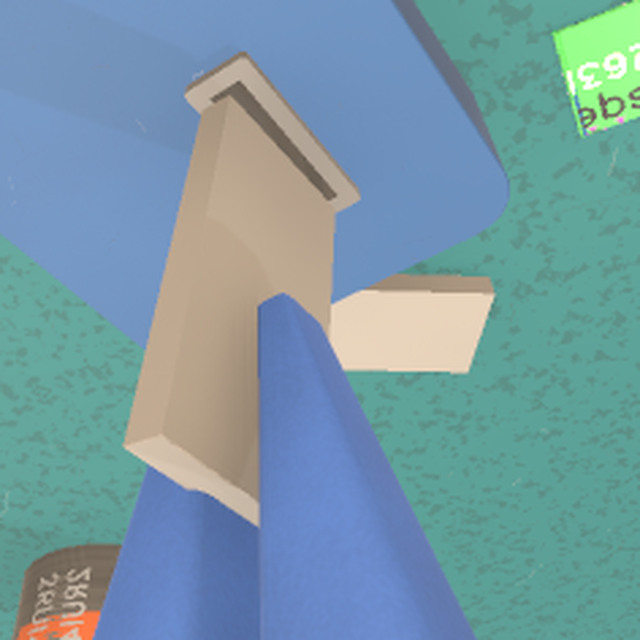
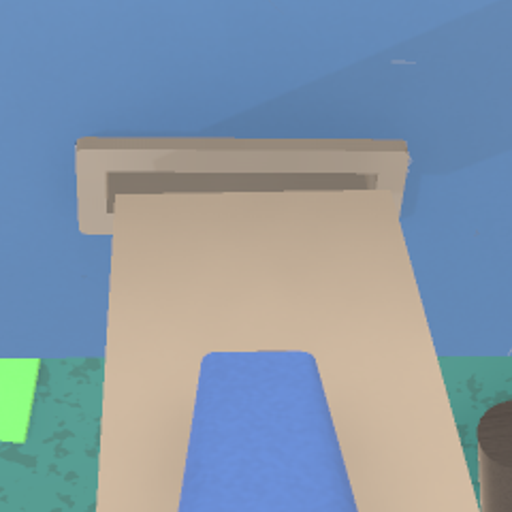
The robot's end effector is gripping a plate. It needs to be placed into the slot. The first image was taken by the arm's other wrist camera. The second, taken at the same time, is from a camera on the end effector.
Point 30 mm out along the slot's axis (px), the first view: (284, 260)
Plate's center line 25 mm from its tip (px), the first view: (258, 263)
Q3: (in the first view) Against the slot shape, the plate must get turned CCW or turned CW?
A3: CW
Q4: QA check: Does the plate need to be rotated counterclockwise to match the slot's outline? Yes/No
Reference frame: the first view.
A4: No
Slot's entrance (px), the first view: (277, 149)
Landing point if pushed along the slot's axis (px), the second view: (251, 190)
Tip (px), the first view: (271, 161)
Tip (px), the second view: (253, 213)
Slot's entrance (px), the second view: (241, 193)
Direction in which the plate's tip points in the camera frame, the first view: [0.11, -0.69, 0.71]
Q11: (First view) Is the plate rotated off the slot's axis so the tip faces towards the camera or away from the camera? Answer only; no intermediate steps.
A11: Towards
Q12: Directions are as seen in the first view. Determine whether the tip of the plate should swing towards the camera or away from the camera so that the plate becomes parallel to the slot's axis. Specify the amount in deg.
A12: 5 degrees away
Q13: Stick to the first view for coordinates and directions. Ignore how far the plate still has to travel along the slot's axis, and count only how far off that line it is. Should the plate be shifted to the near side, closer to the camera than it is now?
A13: No
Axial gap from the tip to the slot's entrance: 4.3 mm
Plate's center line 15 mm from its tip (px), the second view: (260, 287)
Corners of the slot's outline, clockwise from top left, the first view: (209, 98), (239, 79), (338, 196), (310, 211)
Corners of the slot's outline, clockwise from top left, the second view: (105, 171), (378, 173), (372, 214), (106, 213)
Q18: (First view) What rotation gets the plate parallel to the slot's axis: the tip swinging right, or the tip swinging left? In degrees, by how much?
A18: 7 degrees left
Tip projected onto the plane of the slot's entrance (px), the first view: (271, 147)
